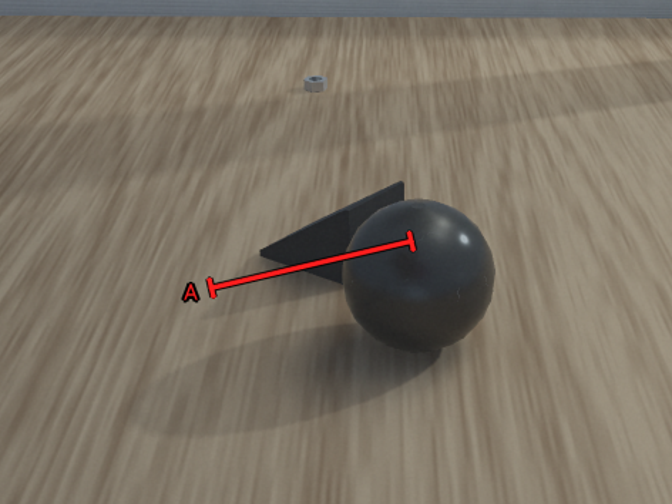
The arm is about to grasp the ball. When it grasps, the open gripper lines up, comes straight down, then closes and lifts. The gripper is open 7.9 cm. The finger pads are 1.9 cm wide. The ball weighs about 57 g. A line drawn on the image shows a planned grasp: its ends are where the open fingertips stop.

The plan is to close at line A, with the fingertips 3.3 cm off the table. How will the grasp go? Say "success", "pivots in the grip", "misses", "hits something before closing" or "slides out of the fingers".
hits something before closing
